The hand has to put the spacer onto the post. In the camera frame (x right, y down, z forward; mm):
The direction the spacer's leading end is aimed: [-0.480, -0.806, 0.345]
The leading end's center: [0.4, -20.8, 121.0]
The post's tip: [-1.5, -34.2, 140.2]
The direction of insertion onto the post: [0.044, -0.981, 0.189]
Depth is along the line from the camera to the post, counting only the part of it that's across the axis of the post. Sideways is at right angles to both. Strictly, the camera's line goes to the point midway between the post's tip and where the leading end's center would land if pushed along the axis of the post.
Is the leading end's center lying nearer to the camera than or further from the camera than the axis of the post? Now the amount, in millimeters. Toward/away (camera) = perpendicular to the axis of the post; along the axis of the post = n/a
nearer, 16.4 mm

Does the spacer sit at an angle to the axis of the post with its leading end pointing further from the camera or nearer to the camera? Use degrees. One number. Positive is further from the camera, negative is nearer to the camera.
13

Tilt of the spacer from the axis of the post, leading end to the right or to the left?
left

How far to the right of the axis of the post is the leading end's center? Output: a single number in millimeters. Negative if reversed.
2.3
